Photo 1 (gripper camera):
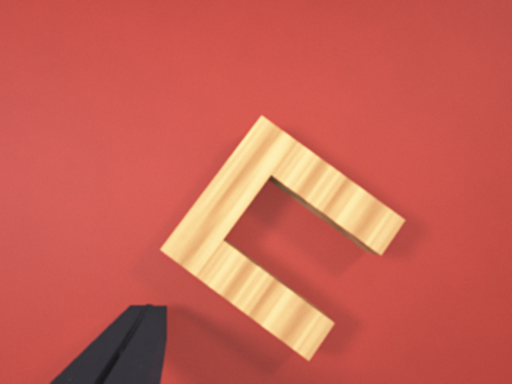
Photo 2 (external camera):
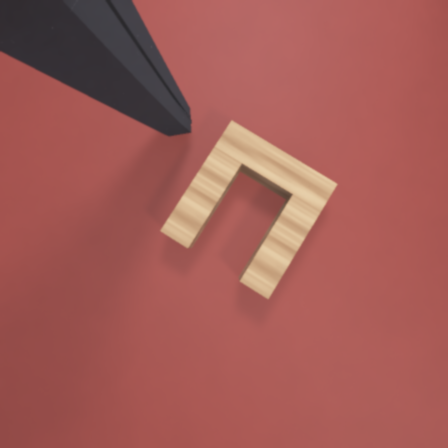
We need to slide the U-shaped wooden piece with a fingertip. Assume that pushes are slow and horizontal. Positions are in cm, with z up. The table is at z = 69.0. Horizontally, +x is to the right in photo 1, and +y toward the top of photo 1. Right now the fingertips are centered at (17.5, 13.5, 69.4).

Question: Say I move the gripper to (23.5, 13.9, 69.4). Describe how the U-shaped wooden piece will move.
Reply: It slides, and turns counterclockwise by about 20° (seen from above).

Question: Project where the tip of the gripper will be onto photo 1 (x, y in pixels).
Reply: (275, 310)

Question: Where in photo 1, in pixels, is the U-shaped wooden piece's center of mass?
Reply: (272, 227)

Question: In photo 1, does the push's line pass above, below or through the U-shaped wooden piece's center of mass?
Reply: Below it

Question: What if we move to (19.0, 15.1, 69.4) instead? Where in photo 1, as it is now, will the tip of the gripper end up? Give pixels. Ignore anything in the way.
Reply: (181, 285)
